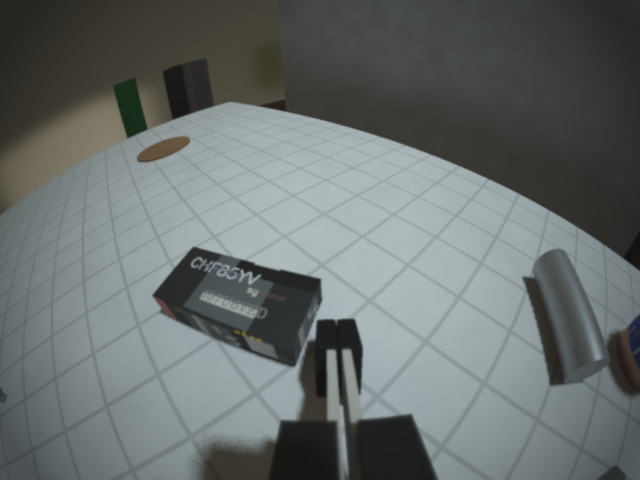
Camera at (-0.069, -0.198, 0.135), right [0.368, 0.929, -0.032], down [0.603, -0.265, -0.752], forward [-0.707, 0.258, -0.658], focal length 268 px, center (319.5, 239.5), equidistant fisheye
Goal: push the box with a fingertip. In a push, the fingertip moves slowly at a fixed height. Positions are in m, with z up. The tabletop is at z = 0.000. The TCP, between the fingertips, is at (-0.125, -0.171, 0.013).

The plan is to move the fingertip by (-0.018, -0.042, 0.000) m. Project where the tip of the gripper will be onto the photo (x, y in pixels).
(247, 337)

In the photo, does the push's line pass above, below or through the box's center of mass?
Below it

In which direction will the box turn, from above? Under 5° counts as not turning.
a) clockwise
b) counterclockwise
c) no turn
a

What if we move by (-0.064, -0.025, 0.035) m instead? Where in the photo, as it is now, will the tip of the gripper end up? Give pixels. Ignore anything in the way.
(247, 225)

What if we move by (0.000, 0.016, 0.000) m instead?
(365, 330)

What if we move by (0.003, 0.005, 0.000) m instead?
(348, 344)
